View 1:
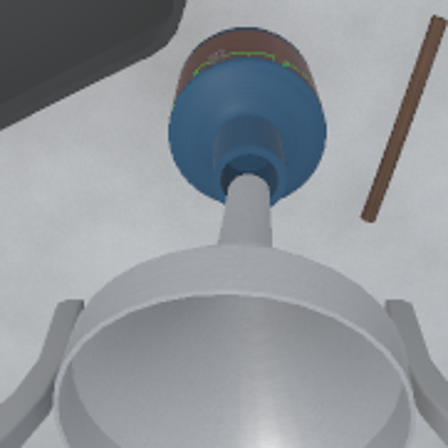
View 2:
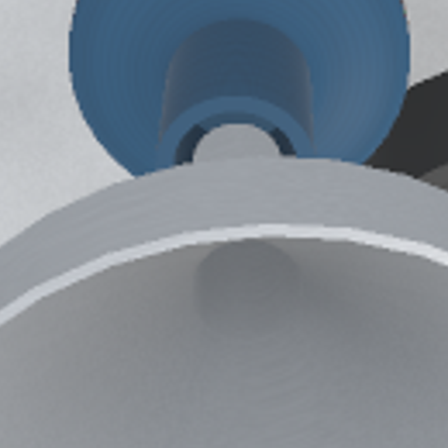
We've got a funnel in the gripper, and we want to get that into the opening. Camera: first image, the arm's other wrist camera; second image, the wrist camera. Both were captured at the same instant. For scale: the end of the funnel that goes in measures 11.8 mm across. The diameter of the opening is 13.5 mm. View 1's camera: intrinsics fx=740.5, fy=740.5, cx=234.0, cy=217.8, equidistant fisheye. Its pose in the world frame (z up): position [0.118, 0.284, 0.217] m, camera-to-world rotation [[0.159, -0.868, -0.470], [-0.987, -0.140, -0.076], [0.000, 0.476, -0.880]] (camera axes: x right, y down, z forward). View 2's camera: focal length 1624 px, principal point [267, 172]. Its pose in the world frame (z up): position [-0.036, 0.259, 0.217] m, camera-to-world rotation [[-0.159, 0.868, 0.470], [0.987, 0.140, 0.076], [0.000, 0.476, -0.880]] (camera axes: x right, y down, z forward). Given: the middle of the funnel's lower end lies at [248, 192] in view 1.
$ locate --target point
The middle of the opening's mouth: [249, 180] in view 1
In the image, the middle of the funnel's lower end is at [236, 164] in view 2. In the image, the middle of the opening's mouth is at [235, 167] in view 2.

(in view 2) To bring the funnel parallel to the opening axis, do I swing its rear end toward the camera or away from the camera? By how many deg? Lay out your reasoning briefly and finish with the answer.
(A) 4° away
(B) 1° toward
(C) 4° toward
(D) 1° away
If it were straight, the funnel would be seen about 28° from end-on
It's seen about 24° from end-on
Its rear end leans 28 - 24 = 4° toward the camera, so its tip points away from the camera
Answer: A

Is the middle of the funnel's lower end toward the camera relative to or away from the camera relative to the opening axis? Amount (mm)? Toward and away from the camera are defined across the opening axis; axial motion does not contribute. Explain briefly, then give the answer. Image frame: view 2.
View 2: tip at [236, 164], opening at [235, 167]
View 1: tip at [248, 192], opening at [249, 180]
Let g be the gap along the axis, d the offset away from view 2's camera, and s the offset to the right in view 2
s ≈ 0.1 mm
In view 2 it looks -0.4 mm out along the axis: 0.47 g + 0.88 d = -0.4
In view 1 it looks 2.7 mm out along the axis: 0.43 g - 0.9 d - 0.08 s = 2.7
Solving: g = 2.5 mm, d = -1.8 mm
Answer: Toward, 1.8 mm

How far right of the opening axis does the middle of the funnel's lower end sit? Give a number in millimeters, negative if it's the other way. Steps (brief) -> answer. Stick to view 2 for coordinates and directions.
Tip at [236, 164], opening at [235, 167]
Gap along the axis ≈ 2.5 mm
Pushed straight in, it lands at [237, 153]
Its miss has a component of 1.1 px right
Scale that way ≈ 9.32 px/mm
Offset = 1.1 / 9.32 = 0.1 mm
Answer: 0.1

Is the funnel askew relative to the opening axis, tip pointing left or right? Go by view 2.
Left

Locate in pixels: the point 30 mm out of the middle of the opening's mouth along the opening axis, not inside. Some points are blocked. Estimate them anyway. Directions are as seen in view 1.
[252, 247]

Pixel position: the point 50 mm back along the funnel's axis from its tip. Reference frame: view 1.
[239, 339]

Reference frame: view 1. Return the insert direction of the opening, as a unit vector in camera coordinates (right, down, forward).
[0.00, -0.48, 0.88]

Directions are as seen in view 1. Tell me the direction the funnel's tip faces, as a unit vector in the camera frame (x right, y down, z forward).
[0.05, -0.54, 0.84]

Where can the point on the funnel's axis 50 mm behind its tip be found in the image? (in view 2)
[257, 424]

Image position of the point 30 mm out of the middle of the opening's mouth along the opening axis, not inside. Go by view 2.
[229, 323]

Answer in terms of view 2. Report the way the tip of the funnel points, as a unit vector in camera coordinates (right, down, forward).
[-0.05, -0.41, 0.91]

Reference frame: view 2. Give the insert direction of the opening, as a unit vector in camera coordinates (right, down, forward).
[0.00, -0.48, 0.88]

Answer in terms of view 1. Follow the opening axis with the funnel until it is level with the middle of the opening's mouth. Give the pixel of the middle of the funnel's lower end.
[248, 187]
